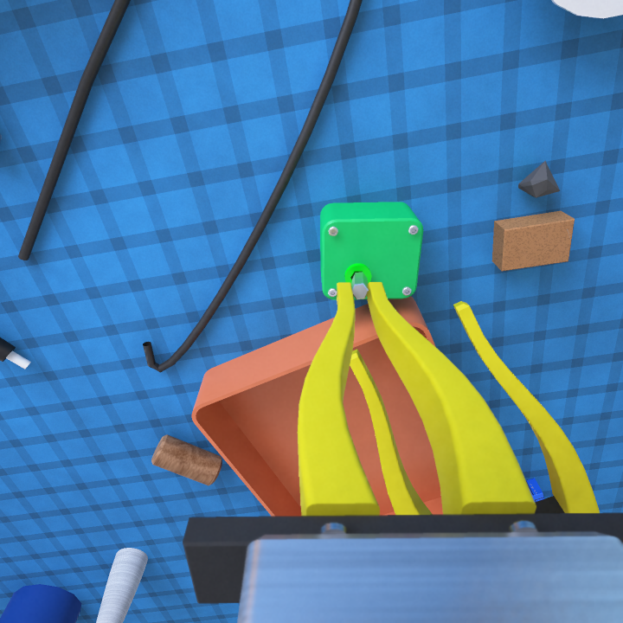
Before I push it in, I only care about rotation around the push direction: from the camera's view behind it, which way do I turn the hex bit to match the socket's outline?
Clockwise

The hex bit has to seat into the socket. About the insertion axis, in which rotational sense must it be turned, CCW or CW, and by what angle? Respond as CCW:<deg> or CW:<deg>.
CW:7.8

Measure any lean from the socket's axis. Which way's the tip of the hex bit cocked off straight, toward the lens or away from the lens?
Away

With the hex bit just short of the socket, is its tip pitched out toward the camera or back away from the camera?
Back away from the camera

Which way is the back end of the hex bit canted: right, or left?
It's canted left.

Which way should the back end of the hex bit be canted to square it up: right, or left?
It should be canted right.

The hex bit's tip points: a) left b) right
b

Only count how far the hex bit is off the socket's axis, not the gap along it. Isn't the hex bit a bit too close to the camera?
Yes

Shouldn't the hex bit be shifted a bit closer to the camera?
No

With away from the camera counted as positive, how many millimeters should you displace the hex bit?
1.7 mm
